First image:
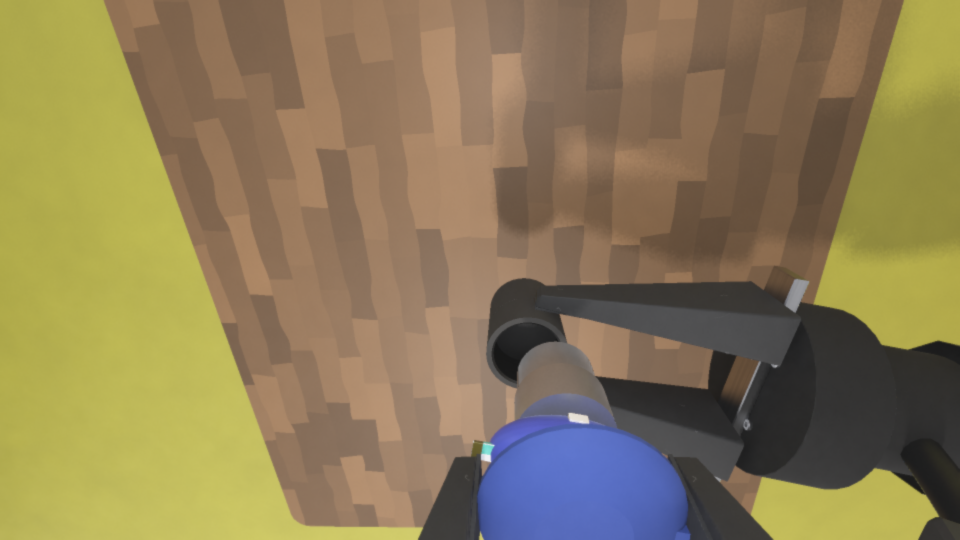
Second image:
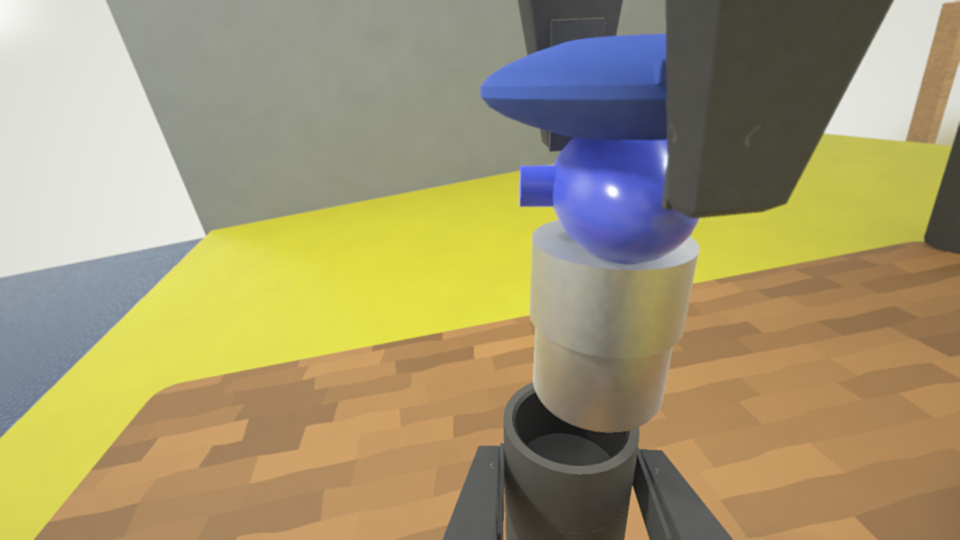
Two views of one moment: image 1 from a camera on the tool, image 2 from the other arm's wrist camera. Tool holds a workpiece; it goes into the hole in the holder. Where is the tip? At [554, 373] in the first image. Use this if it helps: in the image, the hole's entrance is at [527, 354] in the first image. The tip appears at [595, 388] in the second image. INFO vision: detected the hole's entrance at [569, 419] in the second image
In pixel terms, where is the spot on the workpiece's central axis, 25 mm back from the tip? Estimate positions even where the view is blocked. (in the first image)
[561, 411]
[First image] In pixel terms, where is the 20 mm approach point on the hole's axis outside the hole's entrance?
[529, 380]
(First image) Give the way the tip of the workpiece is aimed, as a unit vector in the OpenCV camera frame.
[0.07, -0.31, 0.95]
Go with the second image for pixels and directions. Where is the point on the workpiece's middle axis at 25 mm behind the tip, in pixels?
[605, 297]
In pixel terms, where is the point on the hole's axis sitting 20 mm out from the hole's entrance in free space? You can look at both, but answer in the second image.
[572, 360]
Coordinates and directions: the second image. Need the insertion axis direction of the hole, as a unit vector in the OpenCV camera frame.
[0.04, 0.91, 0.40]
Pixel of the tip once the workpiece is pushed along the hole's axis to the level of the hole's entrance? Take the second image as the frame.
[590, 445]
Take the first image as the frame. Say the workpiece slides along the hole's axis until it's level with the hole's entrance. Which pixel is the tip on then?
[550, 350]
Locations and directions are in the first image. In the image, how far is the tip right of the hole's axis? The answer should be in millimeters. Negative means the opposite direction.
10
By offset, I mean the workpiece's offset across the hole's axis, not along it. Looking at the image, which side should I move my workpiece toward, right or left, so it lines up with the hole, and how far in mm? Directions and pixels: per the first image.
Left, 10 mm
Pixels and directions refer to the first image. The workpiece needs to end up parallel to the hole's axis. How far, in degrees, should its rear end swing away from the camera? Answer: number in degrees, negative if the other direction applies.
1.4
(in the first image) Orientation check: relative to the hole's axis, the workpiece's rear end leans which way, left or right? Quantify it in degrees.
Left, 0.2 degrees
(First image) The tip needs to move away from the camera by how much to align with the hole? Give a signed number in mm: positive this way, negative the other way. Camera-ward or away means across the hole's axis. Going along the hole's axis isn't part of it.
1
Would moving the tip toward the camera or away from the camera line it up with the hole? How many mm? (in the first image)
Away, 1 mm
